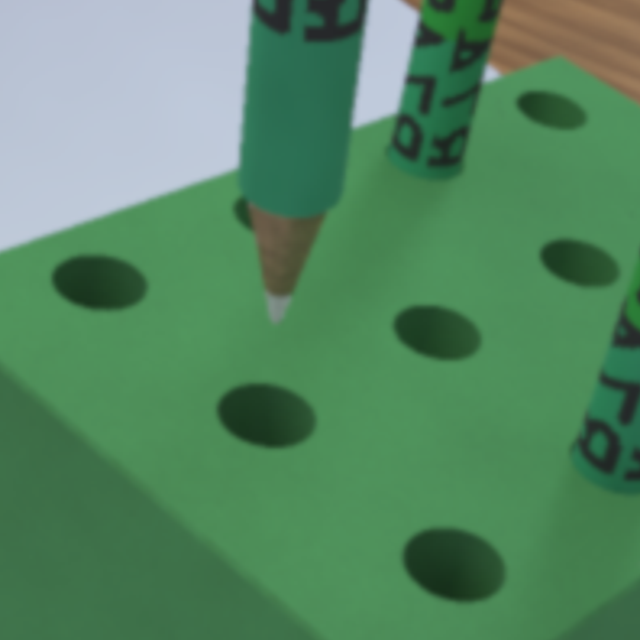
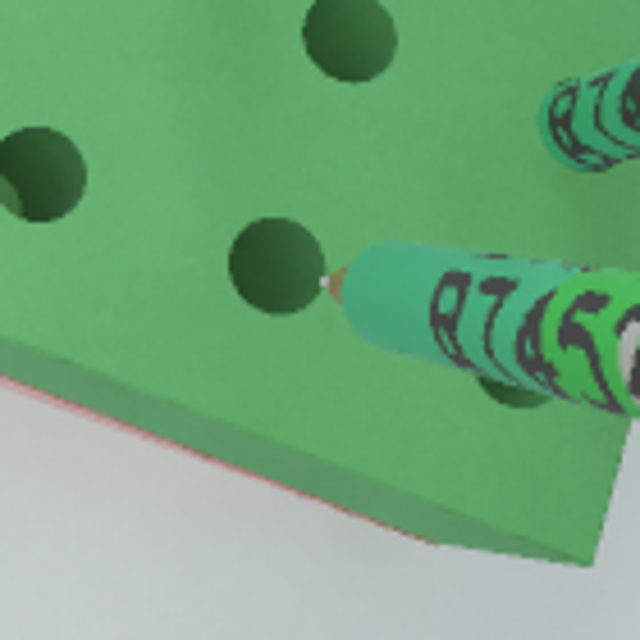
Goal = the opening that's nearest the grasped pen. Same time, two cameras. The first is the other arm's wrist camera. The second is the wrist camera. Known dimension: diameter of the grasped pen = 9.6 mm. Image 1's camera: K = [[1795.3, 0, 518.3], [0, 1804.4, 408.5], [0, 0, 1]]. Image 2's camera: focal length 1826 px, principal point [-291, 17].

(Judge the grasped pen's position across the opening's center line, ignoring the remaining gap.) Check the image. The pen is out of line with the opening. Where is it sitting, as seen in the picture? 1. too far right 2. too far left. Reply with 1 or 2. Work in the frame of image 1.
2

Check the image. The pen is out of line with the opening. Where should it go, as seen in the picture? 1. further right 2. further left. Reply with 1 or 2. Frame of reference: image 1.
1

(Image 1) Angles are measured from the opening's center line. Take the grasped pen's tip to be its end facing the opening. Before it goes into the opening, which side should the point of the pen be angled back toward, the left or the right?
It should be angled back toward the left.

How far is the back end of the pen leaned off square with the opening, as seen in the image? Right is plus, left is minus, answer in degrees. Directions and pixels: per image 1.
-3°

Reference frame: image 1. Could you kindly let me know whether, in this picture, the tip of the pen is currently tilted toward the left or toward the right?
The tip is tilted toward the right.

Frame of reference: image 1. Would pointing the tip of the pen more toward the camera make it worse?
No

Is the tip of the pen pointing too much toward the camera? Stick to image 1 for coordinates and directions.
No

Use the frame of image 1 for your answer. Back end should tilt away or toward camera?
away

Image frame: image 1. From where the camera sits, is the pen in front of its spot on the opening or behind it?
in front

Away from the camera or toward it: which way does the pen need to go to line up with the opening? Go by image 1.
away

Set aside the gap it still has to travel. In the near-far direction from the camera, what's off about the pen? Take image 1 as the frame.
It's too near the camera.
